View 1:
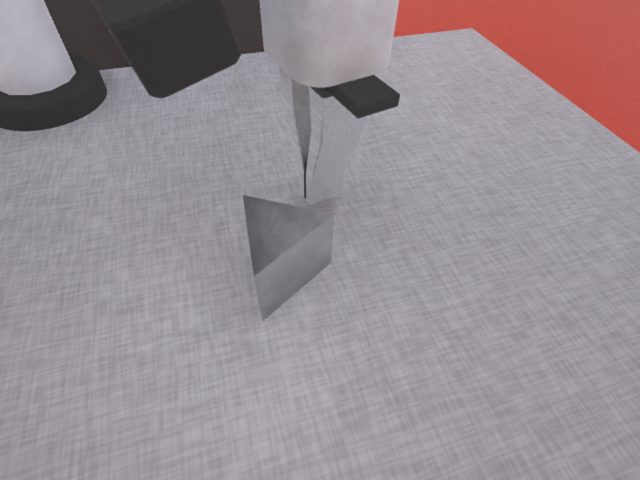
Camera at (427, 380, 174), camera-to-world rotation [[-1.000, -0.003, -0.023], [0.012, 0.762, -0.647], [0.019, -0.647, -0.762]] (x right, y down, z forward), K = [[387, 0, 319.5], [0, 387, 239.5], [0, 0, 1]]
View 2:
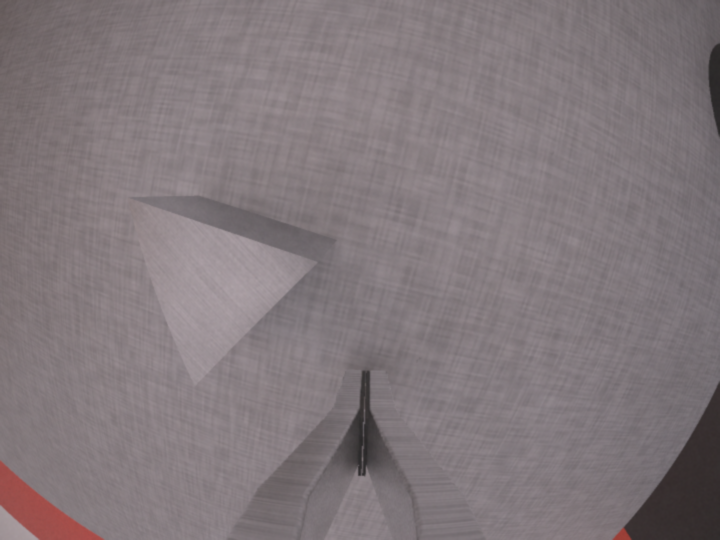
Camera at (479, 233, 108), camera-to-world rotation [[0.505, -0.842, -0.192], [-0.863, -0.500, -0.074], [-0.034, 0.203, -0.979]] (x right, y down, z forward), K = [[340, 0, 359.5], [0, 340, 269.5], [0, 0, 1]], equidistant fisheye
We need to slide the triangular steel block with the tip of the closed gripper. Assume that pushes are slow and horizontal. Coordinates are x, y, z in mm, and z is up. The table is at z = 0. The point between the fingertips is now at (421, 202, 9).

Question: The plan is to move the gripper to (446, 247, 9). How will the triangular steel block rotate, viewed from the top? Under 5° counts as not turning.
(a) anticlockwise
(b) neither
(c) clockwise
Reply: a
